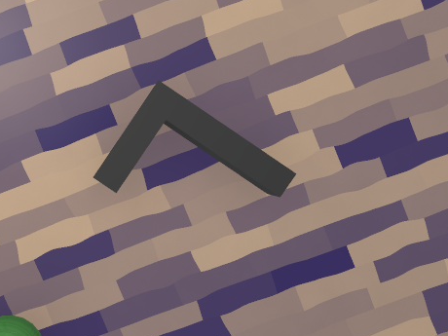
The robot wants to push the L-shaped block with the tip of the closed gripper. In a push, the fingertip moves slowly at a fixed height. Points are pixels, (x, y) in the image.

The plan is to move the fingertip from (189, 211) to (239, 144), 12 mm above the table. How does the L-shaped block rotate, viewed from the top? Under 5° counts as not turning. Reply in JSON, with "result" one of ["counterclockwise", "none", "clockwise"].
{"result": "counterclockwise"}

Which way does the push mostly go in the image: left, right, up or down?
up
